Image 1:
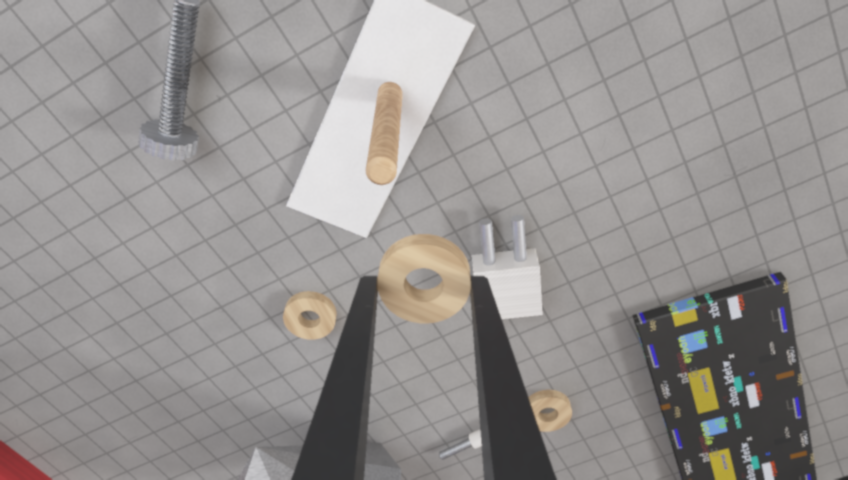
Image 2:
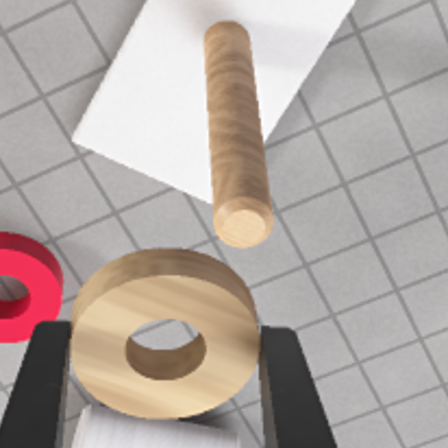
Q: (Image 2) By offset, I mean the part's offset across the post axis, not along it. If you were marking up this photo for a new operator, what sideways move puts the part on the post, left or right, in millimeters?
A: Right, 10.7 mm
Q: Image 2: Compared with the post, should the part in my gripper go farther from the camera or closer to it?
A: It should go farther from the camera.
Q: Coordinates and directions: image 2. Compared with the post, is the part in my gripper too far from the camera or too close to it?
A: It's too close to the camera.
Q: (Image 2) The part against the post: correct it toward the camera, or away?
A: away
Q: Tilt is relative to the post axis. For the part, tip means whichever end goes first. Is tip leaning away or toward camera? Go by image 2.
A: toward
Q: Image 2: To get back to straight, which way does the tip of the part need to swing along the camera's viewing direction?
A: Away from the camera
